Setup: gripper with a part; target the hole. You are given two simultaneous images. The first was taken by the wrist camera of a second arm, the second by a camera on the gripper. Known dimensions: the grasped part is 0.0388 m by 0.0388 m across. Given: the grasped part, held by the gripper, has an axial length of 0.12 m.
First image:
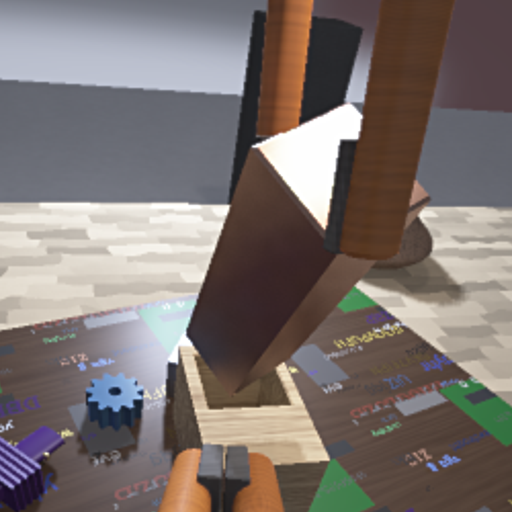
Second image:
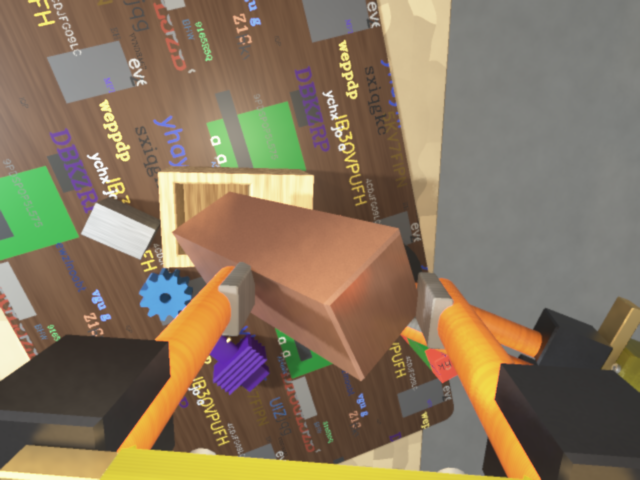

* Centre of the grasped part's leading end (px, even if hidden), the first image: (237, 347)
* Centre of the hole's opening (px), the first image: (241, 378)
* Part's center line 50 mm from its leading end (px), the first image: (268, 297)
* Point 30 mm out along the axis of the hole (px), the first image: (250, 332)
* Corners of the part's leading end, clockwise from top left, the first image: (187, 336), (243, 303), (285, 358), (230, 394)
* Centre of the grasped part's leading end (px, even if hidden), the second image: (217, 238)
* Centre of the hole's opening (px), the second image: (214, 220)
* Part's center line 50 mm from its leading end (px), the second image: (267, 259)
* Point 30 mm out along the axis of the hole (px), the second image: (212, 231)
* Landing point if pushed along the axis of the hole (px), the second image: (218, 229)
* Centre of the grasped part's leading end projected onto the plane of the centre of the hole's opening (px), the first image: (231, 381)

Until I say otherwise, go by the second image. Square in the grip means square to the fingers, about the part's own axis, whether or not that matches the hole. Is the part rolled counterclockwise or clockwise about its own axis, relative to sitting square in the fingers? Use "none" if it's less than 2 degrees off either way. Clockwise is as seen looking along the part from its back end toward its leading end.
Counterclockwise

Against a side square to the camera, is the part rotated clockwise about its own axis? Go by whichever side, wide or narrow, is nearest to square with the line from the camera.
Yes

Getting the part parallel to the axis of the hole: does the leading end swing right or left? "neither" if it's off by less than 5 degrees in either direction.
Right

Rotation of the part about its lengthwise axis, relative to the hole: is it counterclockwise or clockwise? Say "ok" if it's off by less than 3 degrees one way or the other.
Counterclockwise

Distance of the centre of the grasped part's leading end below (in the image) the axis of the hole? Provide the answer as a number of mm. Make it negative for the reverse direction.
6.3

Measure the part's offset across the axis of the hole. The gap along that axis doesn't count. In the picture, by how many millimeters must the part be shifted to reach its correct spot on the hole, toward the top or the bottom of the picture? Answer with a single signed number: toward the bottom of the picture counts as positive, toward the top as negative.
-6.3 mm

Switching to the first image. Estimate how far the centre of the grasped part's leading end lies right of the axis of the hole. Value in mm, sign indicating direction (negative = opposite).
-4.9

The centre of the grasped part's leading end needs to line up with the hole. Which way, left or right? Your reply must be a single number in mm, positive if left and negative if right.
-4.9
